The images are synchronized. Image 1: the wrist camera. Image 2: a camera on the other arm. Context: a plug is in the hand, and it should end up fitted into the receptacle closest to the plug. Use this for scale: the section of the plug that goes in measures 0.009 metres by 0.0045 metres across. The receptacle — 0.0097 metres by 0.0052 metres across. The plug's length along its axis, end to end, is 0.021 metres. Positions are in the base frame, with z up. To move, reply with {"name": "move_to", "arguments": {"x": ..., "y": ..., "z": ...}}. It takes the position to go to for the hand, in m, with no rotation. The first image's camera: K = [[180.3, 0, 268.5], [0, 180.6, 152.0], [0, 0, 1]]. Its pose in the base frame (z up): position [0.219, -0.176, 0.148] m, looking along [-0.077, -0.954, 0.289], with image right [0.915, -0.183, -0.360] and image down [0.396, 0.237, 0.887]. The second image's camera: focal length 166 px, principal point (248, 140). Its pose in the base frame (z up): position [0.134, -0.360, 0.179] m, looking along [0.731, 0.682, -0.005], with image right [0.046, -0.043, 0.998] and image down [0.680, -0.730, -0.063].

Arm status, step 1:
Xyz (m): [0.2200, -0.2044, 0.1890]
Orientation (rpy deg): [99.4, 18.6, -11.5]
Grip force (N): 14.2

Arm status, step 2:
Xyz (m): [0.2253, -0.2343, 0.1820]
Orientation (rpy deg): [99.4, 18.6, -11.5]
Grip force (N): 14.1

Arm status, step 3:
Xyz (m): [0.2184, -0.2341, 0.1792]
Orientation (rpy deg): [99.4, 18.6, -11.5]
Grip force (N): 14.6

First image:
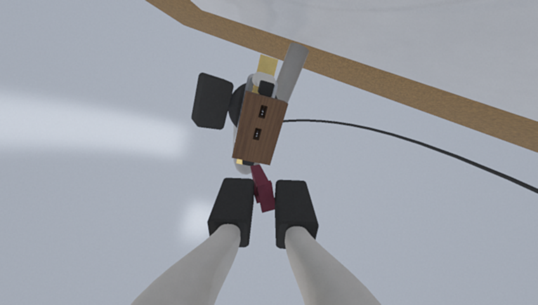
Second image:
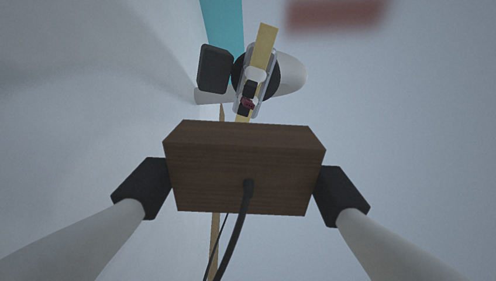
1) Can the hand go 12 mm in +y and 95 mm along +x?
{"name": "move_to", "arguments": {"x": 0.3134, "y": -0.2221, "z": 0.1792}}
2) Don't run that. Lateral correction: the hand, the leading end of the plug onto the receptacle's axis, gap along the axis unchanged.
{"name": "move_to", "arguments": {"x": 0.2214, "y": -0.2351, "z": 0.1790}}
